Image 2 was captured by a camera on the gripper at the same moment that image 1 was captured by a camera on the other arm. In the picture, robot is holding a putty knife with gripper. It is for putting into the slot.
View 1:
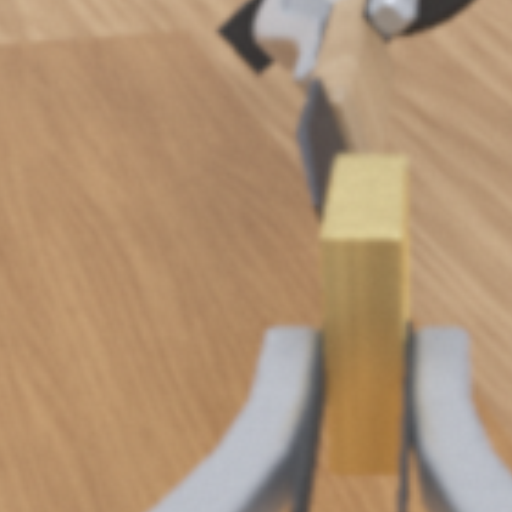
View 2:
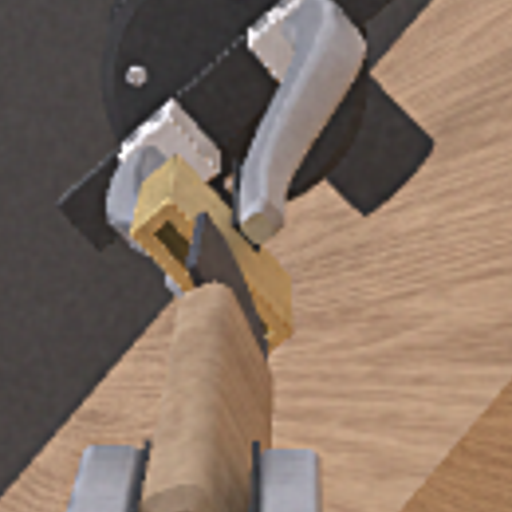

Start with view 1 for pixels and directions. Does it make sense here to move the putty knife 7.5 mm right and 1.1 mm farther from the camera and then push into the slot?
Not yet. Roll the putty knife 17 deg counterclockwise, as seen from its tail end. Then make that move, and guide it straight in.
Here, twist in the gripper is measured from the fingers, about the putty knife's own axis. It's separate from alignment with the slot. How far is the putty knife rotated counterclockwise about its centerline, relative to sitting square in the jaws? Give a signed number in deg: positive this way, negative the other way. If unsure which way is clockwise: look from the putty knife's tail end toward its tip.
24
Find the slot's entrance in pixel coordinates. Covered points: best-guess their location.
(374, 266)
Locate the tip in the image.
(324, 229)
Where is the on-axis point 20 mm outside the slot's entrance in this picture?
(380, 210)
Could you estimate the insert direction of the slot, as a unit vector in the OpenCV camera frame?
[0.00, 0.46, -0.89]
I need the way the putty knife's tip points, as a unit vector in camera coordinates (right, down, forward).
[-0.01, 0.48, -0.88]
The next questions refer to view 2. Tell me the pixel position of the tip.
(235, 263)
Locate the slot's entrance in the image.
(213, 284)
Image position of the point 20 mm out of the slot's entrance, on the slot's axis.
(209, 330)
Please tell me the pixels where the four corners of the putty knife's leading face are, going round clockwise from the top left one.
(223, 243), (227, 242), (246, 282), (242, 284)
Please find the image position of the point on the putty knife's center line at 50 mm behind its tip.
(221, 393)
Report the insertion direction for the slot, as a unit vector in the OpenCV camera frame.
[-0.01, -0.48, 0.88]
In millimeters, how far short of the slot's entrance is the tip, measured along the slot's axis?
7.3 mm
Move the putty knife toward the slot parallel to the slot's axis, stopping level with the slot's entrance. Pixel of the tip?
(235, 247)
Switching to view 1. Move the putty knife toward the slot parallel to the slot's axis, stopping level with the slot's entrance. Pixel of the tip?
(320, 250)
